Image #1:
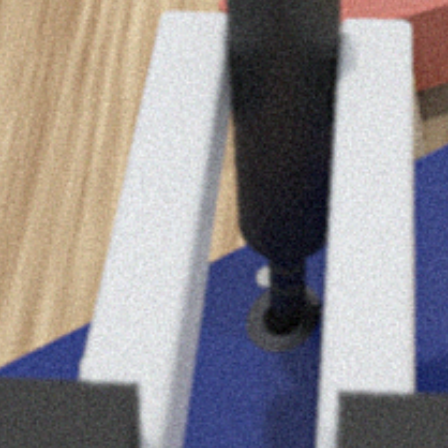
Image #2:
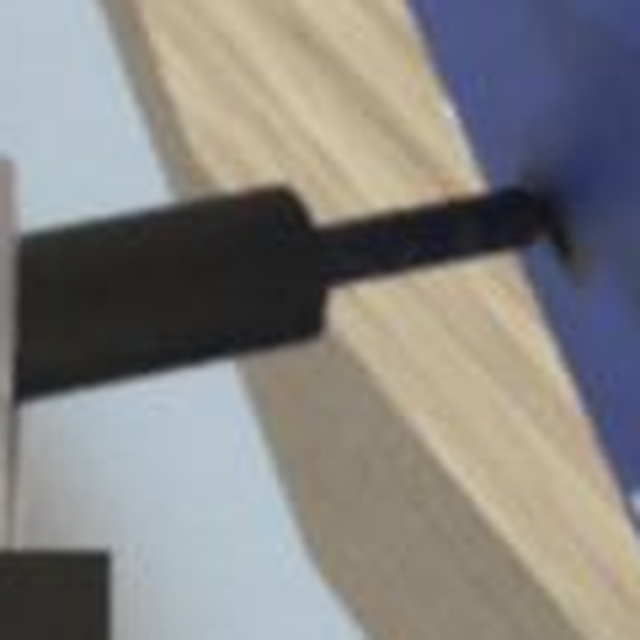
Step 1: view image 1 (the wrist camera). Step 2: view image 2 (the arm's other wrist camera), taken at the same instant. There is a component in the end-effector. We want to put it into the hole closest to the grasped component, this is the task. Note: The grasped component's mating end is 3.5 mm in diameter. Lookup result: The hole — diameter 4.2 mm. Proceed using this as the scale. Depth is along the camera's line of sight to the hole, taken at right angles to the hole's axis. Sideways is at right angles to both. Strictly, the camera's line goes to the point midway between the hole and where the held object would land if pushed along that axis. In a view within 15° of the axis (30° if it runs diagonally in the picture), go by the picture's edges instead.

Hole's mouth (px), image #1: (283, 317)
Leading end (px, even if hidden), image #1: (287, 302)
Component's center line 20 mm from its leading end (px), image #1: (286, 181)
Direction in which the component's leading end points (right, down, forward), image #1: [-0.03, 0.59, 0.81]
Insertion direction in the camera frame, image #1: [0.30, 0.58, 0.76]
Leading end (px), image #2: (532, 214)
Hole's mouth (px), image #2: (553, 228)
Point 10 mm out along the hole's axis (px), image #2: (391, 312)
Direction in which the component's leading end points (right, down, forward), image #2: [0.94, -0.20, 0.28]
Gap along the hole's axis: 0.6 mm
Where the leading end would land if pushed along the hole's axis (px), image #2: (541, 210)
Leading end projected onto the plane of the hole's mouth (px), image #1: (289, 305)

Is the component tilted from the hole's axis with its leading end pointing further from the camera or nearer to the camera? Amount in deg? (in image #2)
13 degrees further

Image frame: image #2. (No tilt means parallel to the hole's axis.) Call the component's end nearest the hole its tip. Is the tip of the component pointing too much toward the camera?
No

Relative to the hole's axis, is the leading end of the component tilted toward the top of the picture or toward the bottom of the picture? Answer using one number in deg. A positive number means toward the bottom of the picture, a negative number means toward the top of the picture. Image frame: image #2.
15

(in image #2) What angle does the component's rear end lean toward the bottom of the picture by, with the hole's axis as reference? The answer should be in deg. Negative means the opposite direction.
-15

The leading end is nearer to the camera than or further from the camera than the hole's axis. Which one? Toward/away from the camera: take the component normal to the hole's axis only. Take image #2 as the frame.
Further

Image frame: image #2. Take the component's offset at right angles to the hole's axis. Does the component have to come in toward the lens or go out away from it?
in

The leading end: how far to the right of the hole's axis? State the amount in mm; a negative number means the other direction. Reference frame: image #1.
1.1

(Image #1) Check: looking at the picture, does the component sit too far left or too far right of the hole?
Too far right
